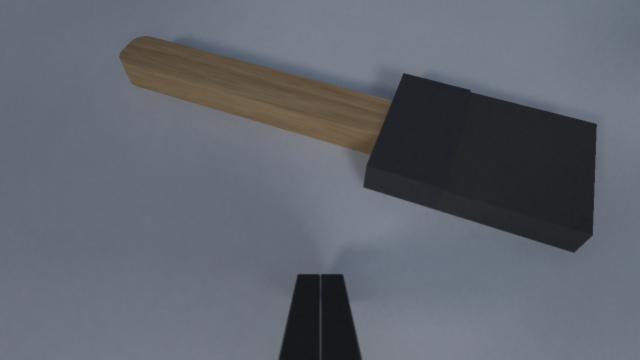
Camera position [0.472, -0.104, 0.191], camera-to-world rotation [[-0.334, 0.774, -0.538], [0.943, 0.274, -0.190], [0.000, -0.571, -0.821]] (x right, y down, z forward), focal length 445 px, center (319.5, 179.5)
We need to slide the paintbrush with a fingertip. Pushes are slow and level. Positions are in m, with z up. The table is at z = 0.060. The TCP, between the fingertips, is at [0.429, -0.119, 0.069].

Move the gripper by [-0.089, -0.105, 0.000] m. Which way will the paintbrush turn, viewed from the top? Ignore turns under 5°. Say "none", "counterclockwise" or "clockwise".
clockwise

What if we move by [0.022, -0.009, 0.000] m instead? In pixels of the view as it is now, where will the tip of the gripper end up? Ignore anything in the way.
[259, 359]
